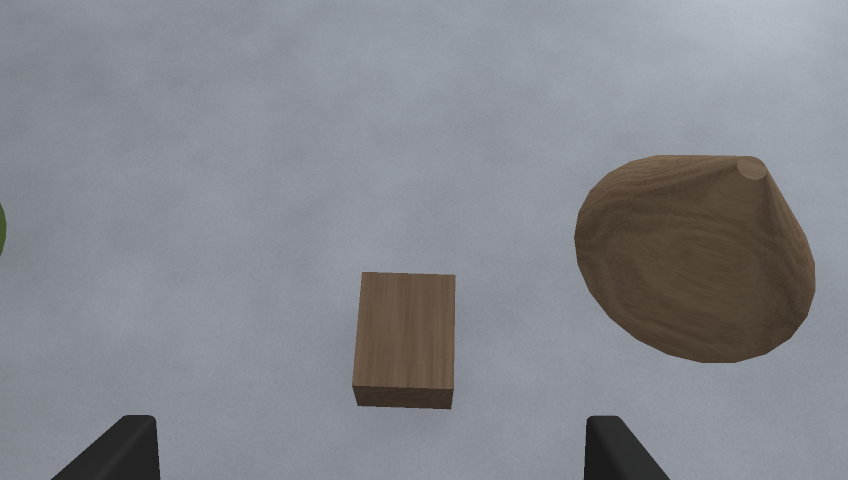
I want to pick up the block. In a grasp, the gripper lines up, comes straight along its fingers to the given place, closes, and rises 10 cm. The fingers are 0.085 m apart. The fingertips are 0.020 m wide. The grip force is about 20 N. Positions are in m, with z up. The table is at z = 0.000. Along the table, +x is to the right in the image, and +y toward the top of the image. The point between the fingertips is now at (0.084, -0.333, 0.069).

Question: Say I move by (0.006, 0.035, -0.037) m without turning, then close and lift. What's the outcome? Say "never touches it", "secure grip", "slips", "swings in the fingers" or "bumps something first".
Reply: never touches it

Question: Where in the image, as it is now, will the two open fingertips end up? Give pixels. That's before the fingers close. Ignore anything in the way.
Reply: (250, 358) and (563, 358)

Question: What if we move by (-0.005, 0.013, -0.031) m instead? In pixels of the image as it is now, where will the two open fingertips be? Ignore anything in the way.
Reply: (188, 434) and (531, 434)
